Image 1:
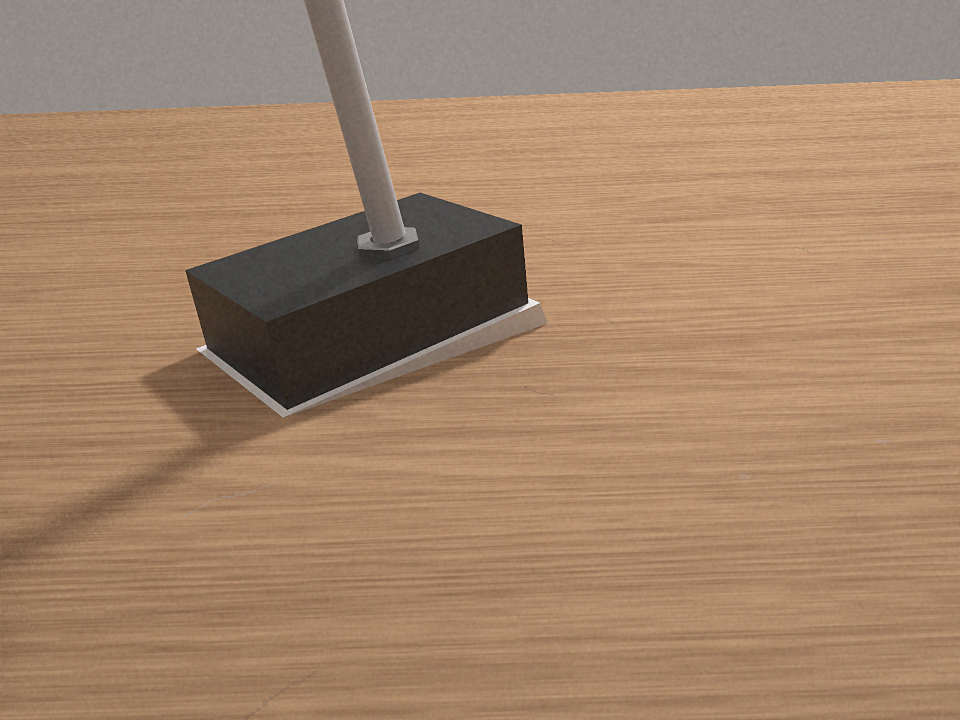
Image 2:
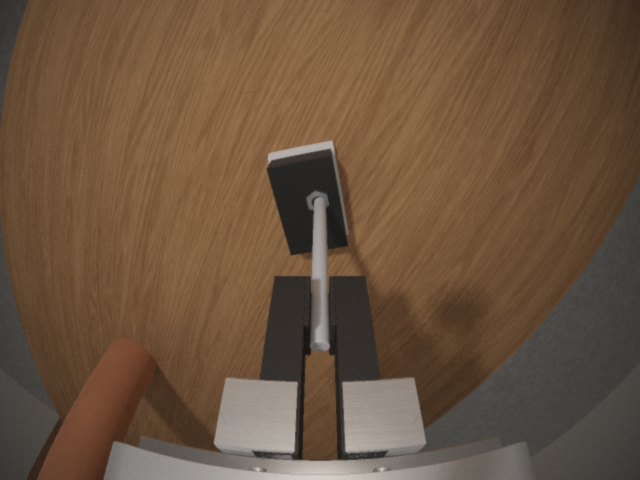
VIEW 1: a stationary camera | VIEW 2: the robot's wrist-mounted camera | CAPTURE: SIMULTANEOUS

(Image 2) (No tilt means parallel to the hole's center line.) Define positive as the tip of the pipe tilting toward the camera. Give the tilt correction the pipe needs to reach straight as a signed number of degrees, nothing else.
-6.4
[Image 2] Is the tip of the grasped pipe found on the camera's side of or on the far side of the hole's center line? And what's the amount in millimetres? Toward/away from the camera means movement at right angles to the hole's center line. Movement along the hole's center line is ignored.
0.1 mm to the camera's side
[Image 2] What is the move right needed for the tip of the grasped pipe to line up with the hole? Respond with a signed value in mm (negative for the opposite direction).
-1.5
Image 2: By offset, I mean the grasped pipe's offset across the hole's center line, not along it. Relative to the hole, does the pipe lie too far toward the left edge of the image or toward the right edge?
It lies too far toward the right edge.
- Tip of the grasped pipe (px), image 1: (389, 236)
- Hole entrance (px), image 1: (387, 236)
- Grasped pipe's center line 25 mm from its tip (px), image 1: (361, 134)
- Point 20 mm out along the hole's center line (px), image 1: (373, 154)
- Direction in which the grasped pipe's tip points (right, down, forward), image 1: [0.20, 0.84, 0.51]
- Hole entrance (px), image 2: (317, 202)
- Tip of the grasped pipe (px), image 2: (319, 202)
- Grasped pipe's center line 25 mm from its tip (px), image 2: (319, 223)
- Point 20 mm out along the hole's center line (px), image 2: (317, 215)
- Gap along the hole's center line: 0.6 mm
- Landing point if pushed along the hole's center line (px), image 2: (319, 202)
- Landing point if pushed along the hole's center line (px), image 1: (389, 238)
